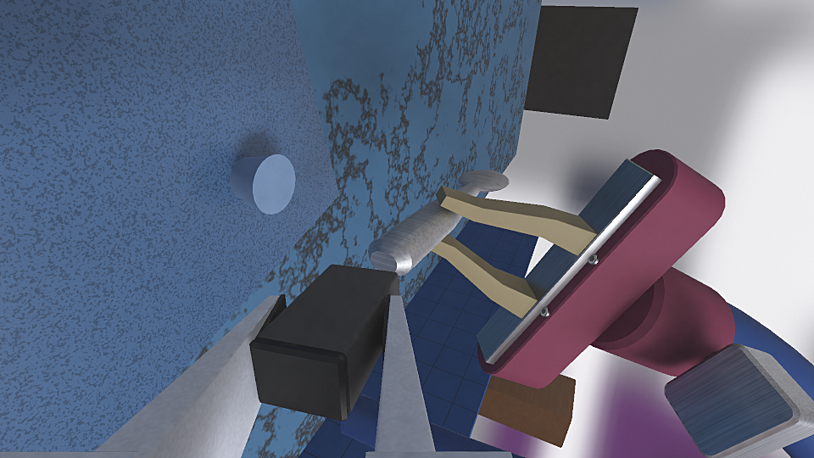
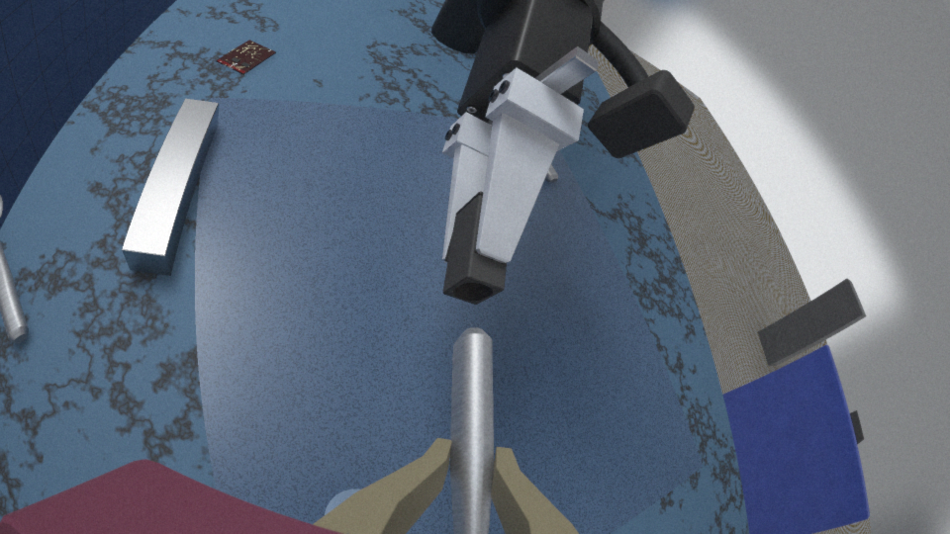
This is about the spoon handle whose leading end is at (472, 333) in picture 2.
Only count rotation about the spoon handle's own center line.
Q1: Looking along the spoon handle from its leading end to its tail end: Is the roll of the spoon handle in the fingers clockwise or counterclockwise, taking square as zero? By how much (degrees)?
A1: 24.0° counterclockwise
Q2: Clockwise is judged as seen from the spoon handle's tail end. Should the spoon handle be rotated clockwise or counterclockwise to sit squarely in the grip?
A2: counterclockwise
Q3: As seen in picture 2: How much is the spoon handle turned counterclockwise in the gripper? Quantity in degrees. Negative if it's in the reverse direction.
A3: -24.0
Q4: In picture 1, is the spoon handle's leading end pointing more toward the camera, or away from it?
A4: toward
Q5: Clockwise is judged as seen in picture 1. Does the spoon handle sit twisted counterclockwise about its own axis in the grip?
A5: yes
